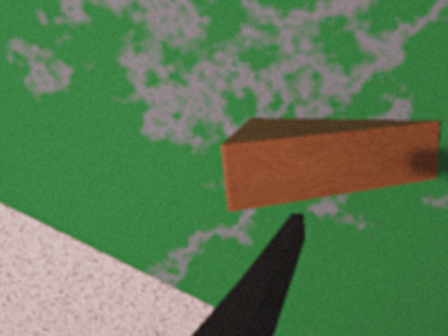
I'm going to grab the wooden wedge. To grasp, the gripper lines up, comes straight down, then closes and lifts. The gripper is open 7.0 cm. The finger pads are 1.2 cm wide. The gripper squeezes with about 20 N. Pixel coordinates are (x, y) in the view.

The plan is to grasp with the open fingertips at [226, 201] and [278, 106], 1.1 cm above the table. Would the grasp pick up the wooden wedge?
No
